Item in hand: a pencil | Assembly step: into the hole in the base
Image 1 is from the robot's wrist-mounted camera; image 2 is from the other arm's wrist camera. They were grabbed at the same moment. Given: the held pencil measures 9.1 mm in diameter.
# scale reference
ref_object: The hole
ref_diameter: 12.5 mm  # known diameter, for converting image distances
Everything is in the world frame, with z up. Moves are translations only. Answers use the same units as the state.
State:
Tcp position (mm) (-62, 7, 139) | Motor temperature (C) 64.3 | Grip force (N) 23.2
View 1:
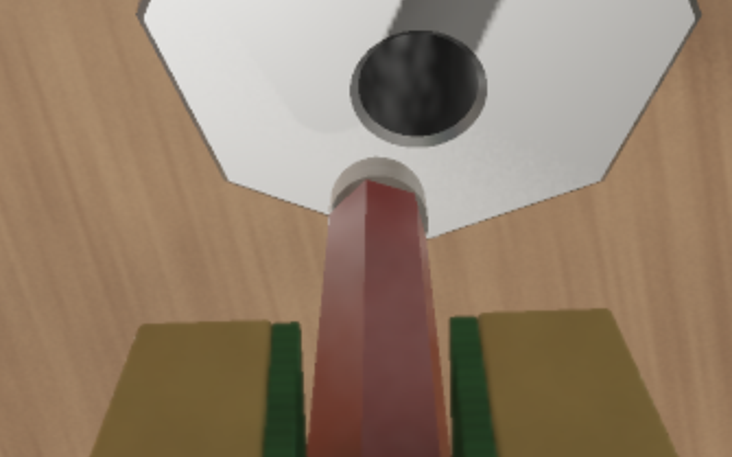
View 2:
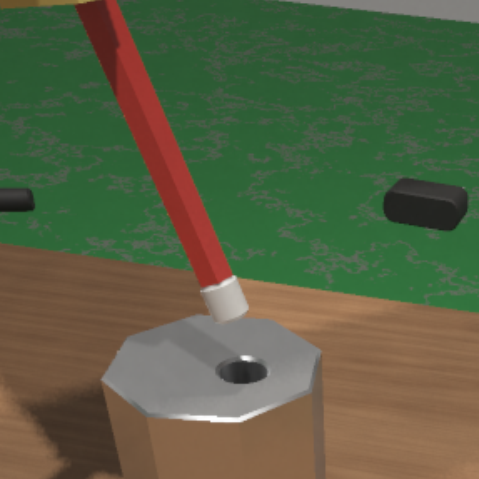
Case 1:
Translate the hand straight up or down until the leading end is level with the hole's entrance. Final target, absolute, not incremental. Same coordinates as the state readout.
(-62, 7, 122)
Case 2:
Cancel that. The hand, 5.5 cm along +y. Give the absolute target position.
(-62, 62, 139)
